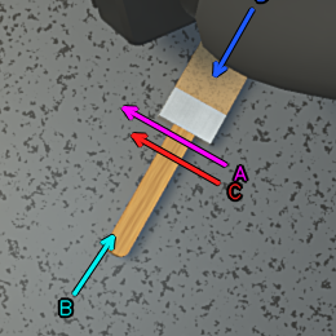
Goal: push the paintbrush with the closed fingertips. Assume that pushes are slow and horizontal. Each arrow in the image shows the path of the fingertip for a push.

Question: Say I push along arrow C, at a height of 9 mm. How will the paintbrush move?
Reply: It slides, and turns clockwise by about 30° (seen from above).
